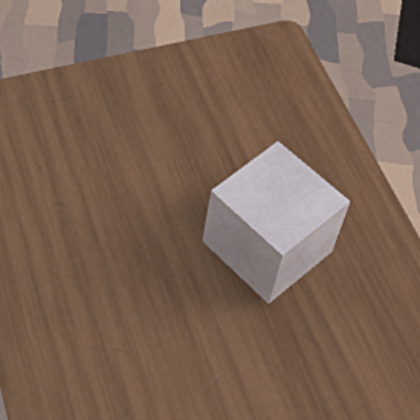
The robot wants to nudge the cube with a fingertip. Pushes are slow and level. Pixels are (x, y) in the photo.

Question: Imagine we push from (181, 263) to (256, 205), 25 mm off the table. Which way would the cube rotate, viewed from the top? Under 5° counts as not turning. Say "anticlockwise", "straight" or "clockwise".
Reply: clockwise
